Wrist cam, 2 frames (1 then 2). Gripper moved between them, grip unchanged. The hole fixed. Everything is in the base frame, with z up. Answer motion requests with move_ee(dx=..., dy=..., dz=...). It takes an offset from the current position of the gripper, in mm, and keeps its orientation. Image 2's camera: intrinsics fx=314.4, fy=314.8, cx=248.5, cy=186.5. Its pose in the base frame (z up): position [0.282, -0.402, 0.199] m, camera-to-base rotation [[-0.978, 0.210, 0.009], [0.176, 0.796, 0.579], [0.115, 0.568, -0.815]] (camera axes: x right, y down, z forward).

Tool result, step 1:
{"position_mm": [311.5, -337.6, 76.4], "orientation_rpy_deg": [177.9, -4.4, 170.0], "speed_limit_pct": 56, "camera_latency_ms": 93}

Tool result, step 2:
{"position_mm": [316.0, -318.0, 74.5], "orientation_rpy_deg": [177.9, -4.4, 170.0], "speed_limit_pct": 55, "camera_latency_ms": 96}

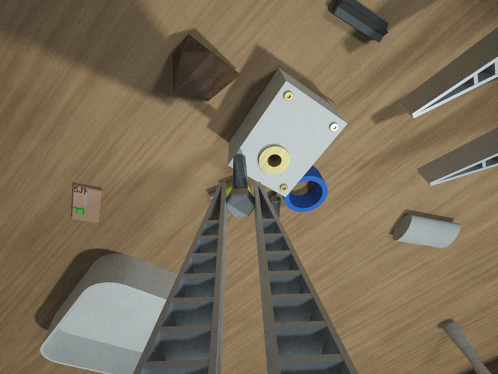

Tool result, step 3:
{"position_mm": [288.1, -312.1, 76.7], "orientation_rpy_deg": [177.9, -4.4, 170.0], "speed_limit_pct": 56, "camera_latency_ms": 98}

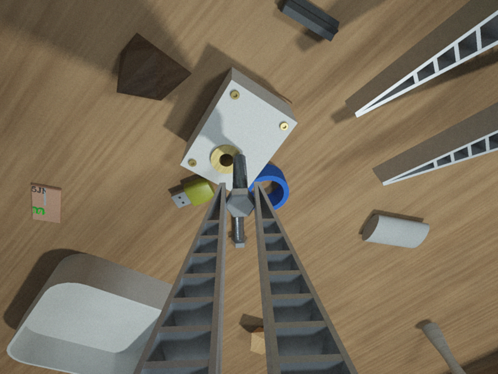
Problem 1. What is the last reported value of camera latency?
98 ms
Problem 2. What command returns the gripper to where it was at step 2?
move_ee(dx=27.9, dy=-5.9, dz=-2.2)
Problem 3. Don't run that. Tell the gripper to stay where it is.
move_ee(dx=0.0, dy=0.0, dz=0.0)
